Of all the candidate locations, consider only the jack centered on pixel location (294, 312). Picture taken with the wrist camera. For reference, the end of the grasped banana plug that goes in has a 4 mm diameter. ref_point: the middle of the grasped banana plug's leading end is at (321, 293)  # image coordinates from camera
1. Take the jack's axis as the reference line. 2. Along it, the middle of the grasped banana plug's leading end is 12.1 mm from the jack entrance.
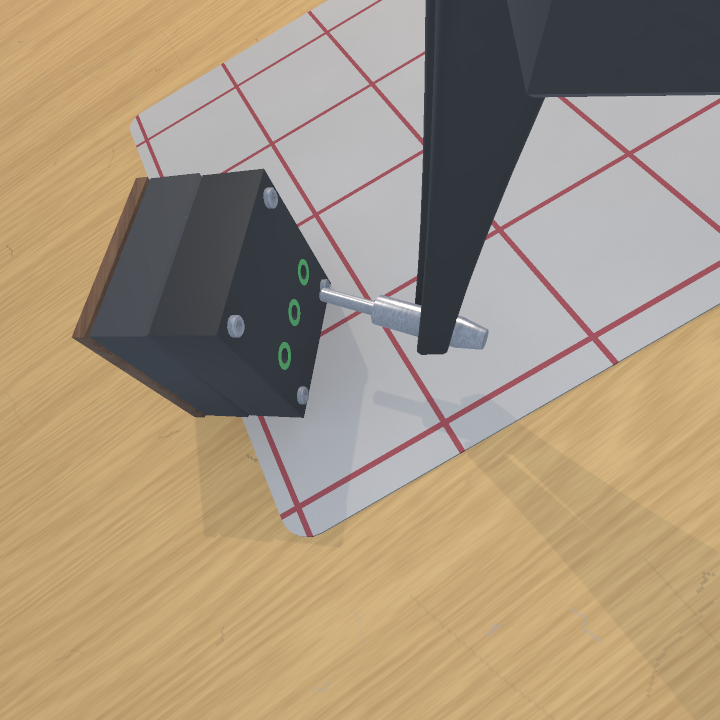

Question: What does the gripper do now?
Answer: Swing the grasped banana plug's tail end 15.4° toward the top of the picture and 5.5° away from the viewer, pivoting on its tip. Move the grasped banana plug 5.3 mm toward the bottom of the picture and 7.2 mm away from the viewer. Then push it straight in.

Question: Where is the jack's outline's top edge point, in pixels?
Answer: (294, 304)

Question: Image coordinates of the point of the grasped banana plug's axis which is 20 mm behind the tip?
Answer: (384, 311)

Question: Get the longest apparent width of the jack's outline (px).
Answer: 15

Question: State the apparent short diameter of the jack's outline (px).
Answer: 7

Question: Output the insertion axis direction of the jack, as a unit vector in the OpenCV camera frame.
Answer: [-0.95, -0.01, 0.31]

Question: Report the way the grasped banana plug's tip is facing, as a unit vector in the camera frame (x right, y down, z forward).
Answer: [-0.89, -0.29, 0.35]

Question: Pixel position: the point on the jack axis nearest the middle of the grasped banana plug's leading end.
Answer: (331, 311)

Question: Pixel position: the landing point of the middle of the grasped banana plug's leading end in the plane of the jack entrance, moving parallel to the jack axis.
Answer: (283, 295)

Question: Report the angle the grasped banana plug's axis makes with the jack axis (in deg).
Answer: 16.3
